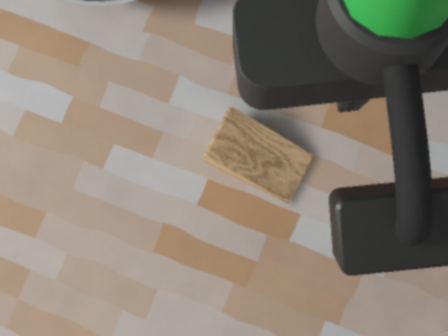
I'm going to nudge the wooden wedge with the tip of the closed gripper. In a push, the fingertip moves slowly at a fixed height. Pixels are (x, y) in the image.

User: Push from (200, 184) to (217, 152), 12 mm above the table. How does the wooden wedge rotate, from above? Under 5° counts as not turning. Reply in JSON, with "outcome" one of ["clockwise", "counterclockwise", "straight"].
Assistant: {"outcome": "clockwise"}
